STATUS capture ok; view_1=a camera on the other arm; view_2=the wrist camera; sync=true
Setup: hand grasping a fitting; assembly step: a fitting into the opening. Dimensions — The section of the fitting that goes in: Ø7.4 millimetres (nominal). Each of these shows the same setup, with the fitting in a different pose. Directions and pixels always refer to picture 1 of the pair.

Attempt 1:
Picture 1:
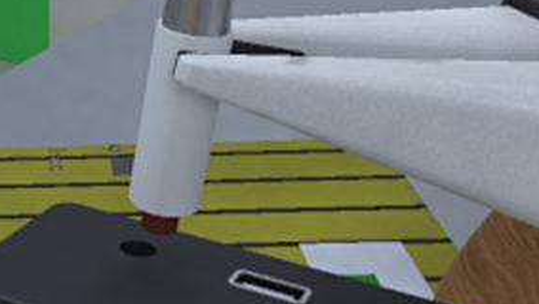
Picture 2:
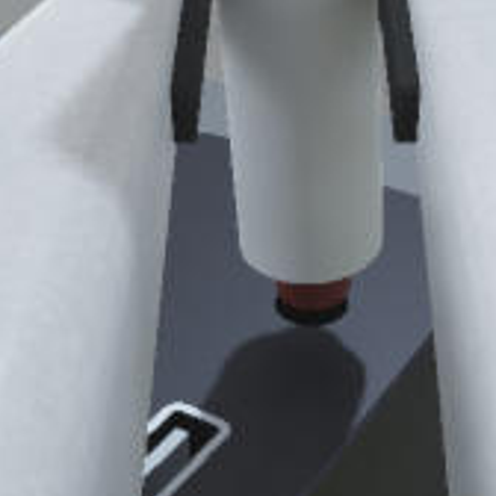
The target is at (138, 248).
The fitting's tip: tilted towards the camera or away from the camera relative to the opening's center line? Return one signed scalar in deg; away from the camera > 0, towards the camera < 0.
2
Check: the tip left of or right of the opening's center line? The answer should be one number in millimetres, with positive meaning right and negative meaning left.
3.6
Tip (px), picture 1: (158, 227)

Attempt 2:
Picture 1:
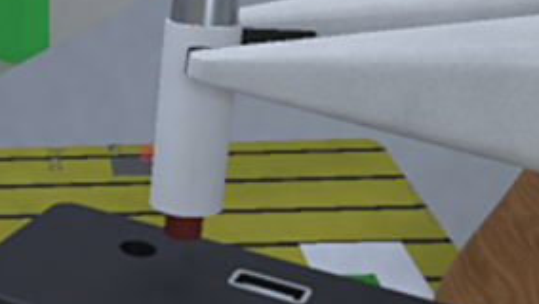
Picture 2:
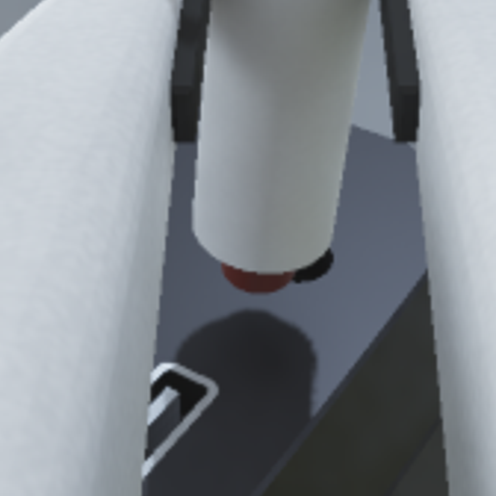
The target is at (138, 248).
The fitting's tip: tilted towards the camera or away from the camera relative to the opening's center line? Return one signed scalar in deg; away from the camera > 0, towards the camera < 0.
-6
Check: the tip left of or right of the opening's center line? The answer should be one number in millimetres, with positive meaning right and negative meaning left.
8.4
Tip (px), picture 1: (182, 234)

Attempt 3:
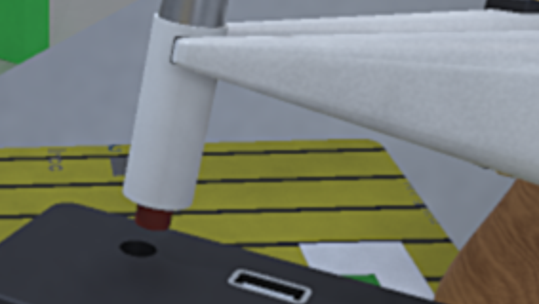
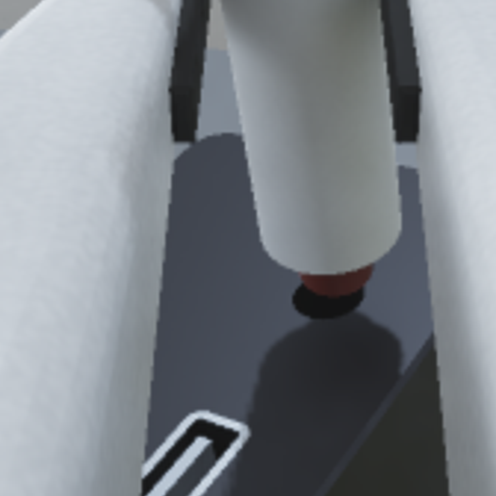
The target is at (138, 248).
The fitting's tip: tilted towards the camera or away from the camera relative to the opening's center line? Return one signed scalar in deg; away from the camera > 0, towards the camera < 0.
-3
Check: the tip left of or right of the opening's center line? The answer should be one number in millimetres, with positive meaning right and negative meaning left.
2.2
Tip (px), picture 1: (152, 223)

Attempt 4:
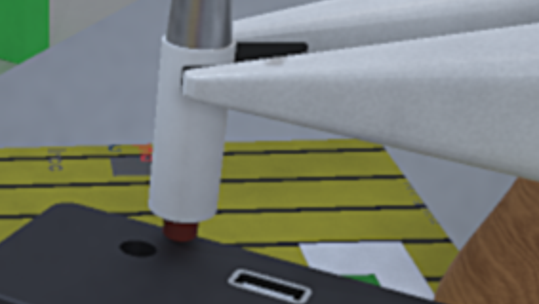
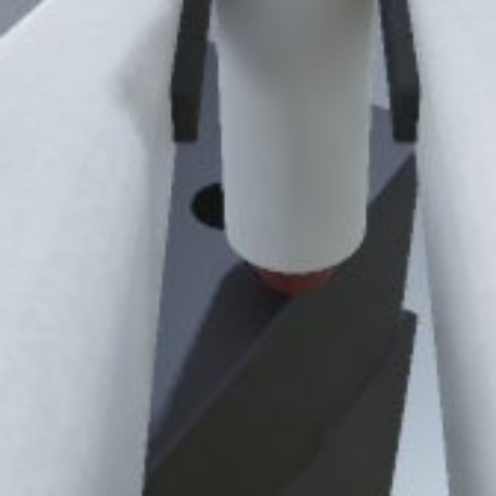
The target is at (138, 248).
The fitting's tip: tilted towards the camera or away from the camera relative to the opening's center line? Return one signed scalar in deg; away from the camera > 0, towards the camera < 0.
2
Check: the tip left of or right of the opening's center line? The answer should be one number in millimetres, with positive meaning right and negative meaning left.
8.0
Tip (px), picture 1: (179, 233)

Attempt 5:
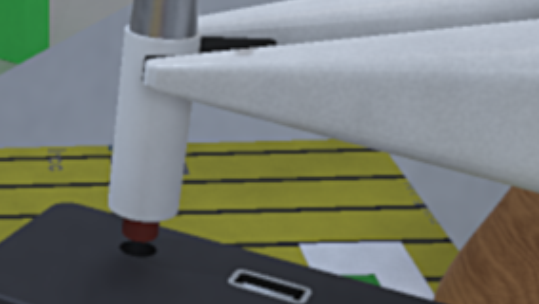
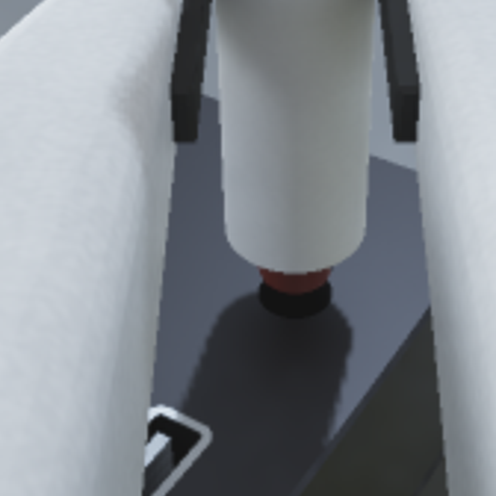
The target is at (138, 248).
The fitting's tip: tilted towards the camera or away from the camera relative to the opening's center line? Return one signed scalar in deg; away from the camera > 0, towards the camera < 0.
0
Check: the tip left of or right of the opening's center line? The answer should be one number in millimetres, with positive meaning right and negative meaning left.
0.0
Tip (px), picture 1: (139, 234)
